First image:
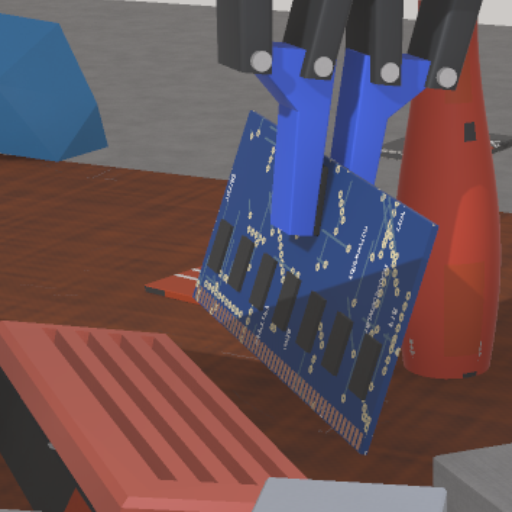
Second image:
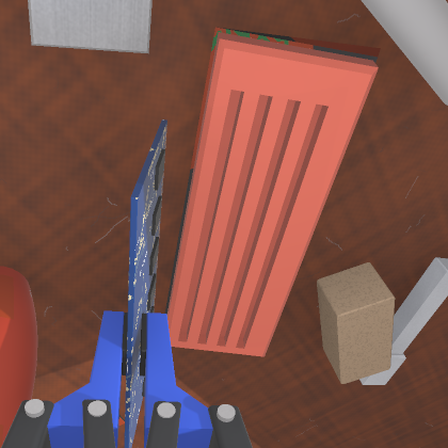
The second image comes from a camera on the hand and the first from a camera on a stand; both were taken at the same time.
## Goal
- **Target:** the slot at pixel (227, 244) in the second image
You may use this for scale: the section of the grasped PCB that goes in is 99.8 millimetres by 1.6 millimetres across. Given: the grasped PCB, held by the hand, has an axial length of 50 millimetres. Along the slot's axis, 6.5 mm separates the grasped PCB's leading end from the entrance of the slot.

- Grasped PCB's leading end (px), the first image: [270, 368]
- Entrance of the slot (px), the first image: [174, 400]
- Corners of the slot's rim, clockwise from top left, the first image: [107, 333], [122, 334], [257, 483], [239, 482]
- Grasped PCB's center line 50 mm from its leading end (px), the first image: [334, 162]
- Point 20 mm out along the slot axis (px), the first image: [189, 312]
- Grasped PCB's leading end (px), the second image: [155, 265]
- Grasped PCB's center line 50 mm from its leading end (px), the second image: [129, 361]
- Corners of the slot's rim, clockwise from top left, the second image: [259, 96], [272, 98], [206, 343], [197, 342]
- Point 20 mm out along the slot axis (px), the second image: [231, 278]
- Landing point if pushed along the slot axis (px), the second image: [155, 254]
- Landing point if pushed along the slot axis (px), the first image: [265, 395]

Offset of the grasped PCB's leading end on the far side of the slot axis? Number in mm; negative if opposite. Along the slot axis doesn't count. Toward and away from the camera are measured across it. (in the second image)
3.7

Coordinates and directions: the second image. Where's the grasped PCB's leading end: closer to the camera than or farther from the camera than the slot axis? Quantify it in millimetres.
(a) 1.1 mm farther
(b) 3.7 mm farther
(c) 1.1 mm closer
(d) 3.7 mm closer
b

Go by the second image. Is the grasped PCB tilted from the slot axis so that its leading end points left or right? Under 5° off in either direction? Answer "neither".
Right

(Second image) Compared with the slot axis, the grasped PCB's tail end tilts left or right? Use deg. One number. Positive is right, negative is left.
-6

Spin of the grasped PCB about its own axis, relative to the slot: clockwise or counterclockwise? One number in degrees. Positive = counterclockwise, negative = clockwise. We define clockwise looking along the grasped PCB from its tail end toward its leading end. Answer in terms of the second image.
4

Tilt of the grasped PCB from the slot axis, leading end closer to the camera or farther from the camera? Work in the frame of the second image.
Farther

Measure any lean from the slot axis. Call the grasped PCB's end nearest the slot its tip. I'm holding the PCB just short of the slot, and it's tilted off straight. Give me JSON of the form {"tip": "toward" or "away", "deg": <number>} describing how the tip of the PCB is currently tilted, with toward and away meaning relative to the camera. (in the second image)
{"tip": "away", "deg": 4}

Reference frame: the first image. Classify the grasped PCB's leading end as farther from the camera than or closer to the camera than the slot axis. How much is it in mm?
Farther, 16.9 mm

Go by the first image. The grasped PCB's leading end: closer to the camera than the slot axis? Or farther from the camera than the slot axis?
Farther

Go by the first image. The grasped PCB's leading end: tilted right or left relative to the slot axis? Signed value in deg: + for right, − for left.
-7
